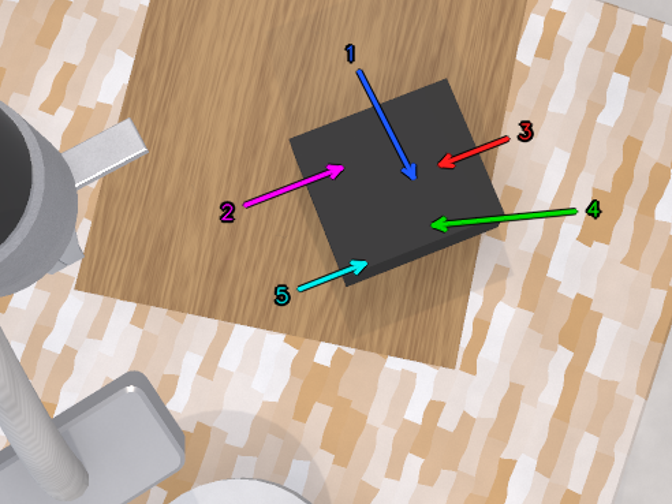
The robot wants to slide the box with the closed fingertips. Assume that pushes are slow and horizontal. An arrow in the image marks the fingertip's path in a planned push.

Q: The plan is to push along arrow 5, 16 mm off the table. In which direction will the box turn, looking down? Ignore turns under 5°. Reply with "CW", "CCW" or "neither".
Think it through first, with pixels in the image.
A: The push goes from (299, 289) to (364, 263).
In the image, it goes mostly right.
The center of mass is at (395, 184).
The push's line passes below the center of mass.
Pushing right, below the center of mass, turns it counterclockwise.
Answer: CCW
